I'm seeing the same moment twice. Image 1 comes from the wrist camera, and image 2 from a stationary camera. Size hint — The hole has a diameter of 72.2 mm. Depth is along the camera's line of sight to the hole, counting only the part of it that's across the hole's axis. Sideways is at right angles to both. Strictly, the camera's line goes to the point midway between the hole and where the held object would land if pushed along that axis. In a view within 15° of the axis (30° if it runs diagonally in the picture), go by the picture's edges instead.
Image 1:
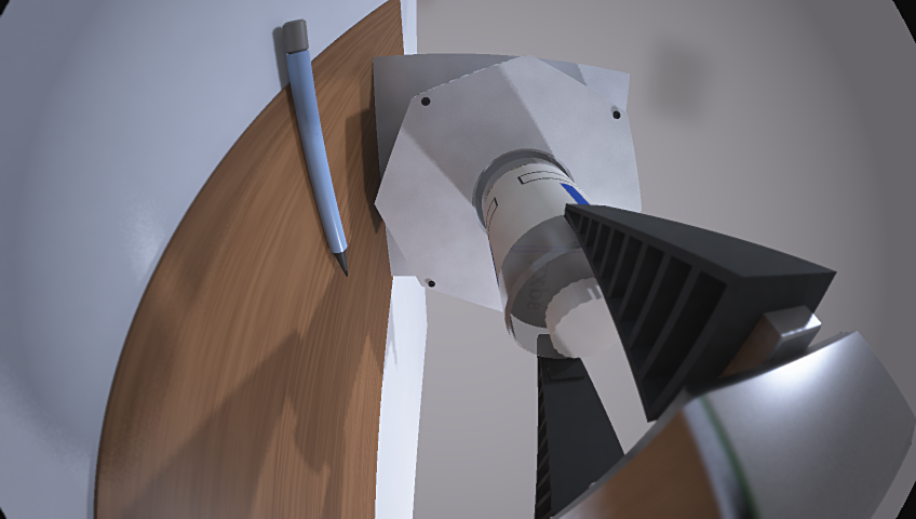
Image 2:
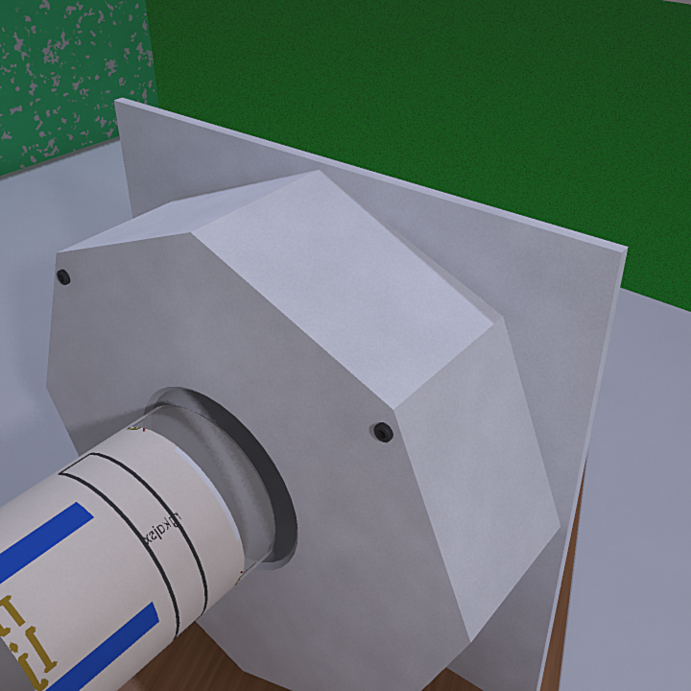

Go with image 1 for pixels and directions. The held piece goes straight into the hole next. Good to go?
Yes. It's lined up and straight, so push it straight in.
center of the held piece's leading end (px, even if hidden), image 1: (527, 201)
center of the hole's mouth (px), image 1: (525, 201)
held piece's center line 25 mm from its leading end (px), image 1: (535, 216)
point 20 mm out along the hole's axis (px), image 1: (531, 212)
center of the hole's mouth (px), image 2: (216, 481)
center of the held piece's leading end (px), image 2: (210, 482)
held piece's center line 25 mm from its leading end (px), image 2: (156, 524)
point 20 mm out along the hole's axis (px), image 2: (174, 513)
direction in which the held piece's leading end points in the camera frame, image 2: [0.61, -0.44, 0.66]
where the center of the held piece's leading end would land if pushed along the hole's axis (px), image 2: (215, 479)
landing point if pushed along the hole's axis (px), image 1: (526, 200)
